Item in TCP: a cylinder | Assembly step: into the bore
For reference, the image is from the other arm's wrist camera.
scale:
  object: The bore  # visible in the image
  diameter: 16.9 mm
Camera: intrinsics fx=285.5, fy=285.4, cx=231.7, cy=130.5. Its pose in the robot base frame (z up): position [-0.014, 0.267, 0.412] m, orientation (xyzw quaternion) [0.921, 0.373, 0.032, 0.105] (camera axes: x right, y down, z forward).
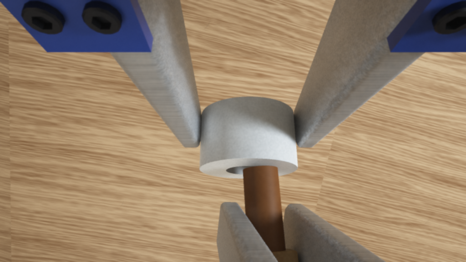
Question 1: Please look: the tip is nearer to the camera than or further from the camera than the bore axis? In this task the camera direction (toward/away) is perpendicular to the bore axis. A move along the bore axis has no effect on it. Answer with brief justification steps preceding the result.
Tip at [260, 169], bore at [247, 170]
Gap along the axis ≈ 0.5 mm
Pushed straight in, it lands at [260, 168]
Its miss has a component of 2.2 px nearer to the camera
Scale that way ≈ 0.53 px/mm
Offset = 2.2 / 0.53 = 4.2 mm
So: nearer
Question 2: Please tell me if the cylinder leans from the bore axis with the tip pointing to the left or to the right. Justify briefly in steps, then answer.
Tip at [260, 169]
20 mm back along its center line: [264, 224]
If it were straight, that would be at [261, 224]
The difference has a component of 2.5 px to the right
At about 2.79 px/mm, that's 2.5 / 2.79 = 0.9 mm
Its back end leans asin(0.9 / 20) = 3° that way, so its tip points to the left
So: left
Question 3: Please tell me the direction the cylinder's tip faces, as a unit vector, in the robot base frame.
[-0.63, 0.57, -0.52]
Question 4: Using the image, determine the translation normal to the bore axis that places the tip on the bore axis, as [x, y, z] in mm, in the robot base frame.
[-1.8, -5.1, -3.7]
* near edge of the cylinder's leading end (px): [260, 165]
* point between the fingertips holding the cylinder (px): [259, 222]
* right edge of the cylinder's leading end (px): [277, 168]
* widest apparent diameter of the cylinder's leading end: 35 px
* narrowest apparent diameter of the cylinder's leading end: 7 px
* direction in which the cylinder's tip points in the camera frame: [-0.05, -0.94, 0.33]
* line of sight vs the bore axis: 78 degrees
